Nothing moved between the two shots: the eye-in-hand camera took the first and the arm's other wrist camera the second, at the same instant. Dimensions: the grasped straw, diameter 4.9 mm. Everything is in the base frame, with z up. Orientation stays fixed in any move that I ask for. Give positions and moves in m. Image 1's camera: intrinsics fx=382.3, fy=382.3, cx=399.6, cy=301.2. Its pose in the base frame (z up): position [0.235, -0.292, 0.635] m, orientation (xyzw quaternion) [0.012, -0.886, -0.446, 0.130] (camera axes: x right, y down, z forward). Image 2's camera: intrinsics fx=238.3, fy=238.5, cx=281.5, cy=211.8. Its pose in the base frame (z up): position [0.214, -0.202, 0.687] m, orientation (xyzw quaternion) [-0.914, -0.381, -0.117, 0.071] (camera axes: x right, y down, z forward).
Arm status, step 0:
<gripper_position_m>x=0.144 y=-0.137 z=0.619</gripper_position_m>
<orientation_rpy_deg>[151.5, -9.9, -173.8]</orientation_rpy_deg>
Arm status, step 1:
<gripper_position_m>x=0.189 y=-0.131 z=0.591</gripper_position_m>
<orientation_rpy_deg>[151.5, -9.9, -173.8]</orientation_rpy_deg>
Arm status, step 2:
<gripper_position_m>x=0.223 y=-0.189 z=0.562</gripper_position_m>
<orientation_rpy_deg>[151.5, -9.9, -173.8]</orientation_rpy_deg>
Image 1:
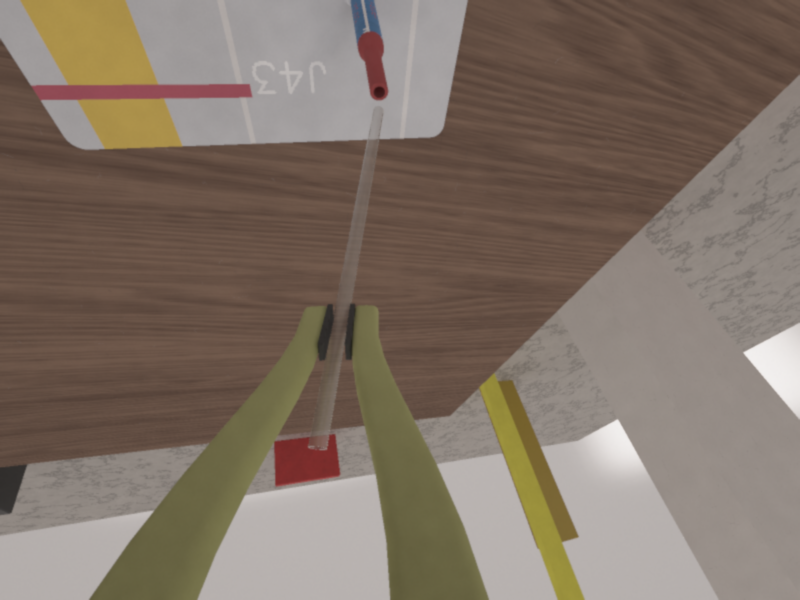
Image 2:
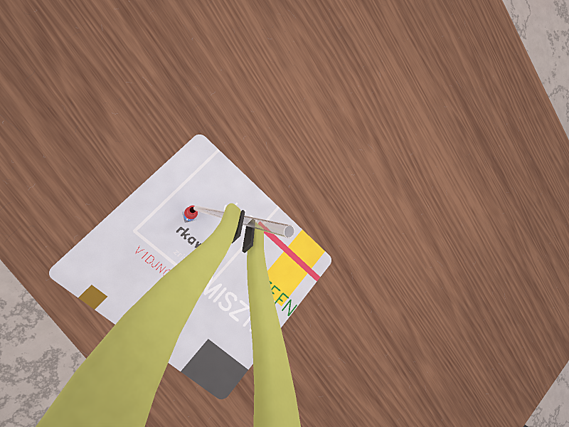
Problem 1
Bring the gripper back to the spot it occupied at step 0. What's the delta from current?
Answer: x=-0.079 y=0.052 z=0.057
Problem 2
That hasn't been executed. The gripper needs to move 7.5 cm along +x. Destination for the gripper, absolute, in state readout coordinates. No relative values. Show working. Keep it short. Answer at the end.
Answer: Now at x=0.223 y=-0.189 z=0.562
Move by x=0.075 y=0.000 z=0.000
x: 0.223 + 0.075 = 0.298
y: -0.189 + 0.000 = -0.189
z: 0.562 + 0.000 = 0.562
Answer: x=0.298 y=-0.189 z=0.562
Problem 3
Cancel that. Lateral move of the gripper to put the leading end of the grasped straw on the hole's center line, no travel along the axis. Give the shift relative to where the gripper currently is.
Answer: x=-0.001 y=-0.002 z=0.000
